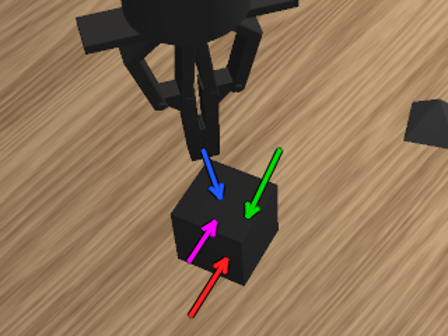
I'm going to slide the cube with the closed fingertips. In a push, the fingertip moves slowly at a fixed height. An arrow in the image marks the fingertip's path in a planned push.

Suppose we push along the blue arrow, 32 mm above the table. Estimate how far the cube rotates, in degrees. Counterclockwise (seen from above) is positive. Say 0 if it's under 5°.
0
